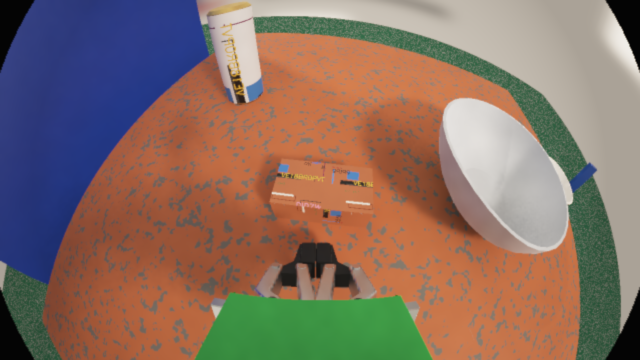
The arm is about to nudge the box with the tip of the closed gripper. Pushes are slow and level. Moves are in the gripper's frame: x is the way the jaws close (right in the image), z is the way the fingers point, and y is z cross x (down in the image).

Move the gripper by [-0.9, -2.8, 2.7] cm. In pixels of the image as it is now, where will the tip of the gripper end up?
[305, 202]

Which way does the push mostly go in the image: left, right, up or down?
up

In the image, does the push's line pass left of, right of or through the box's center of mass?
Left of it

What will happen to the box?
It slides, and turns clockwise by about 10° (seen from above).
